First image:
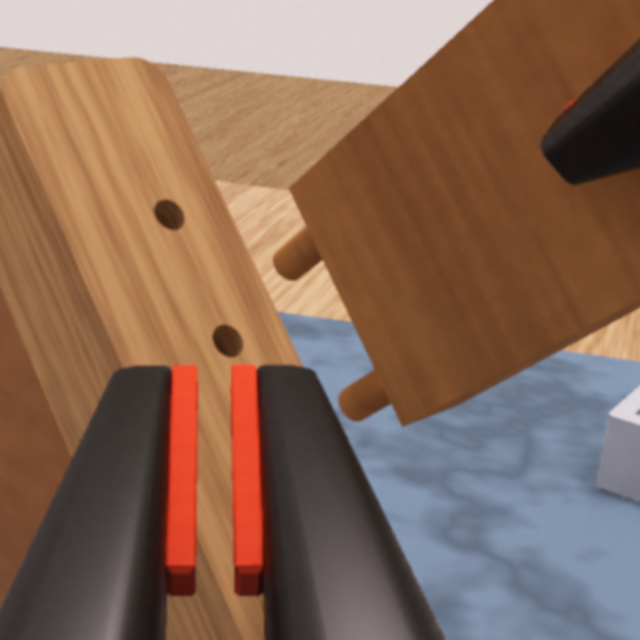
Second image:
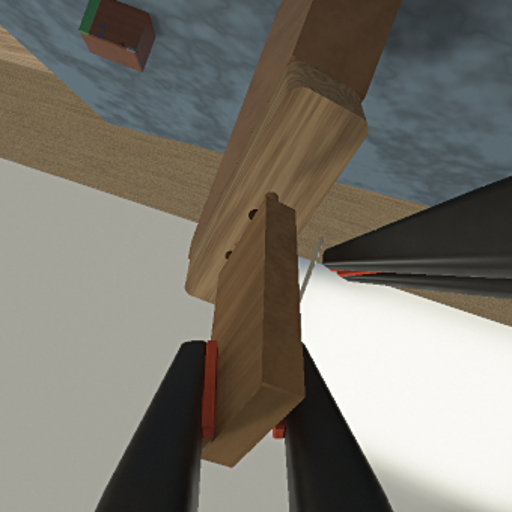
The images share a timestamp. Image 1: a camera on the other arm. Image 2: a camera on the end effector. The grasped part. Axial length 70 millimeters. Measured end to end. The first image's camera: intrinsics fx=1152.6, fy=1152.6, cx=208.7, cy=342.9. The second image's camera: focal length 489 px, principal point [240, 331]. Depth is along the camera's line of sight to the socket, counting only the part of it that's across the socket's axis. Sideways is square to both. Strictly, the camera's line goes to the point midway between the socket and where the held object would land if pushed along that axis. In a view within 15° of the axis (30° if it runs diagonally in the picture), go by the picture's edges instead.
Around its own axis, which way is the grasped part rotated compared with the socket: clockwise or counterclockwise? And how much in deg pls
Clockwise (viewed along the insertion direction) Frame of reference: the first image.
Clockwise, 1 degree
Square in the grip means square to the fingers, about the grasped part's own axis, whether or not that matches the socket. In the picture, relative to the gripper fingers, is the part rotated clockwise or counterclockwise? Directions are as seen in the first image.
It's rotated clockwise.
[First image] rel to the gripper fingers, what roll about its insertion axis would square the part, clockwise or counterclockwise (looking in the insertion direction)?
counterclockwise
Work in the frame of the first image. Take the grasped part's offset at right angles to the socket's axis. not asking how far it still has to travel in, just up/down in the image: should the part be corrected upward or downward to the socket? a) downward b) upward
b
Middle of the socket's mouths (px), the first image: [198, 277]
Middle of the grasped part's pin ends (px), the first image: [317, 335]
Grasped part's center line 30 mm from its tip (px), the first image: [492, 211]
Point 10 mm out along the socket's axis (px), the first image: [238, 240]
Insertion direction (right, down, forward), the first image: [-0.49, 0.39, 0.78]
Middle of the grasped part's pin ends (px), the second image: [255, 222]
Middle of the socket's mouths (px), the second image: [242, 236]
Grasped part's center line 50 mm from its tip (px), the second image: [249, 350]
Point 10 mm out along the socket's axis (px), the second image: [241, 255]
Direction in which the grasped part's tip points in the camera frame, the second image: [0.05, -0.72, 0.69]
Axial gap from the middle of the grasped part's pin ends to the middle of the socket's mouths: 12.8 mm
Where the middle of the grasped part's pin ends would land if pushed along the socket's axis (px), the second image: [257, 198]
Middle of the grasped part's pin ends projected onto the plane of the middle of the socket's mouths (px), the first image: [260, 376]
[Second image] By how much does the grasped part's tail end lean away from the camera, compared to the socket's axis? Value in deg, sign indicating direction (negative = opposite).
0
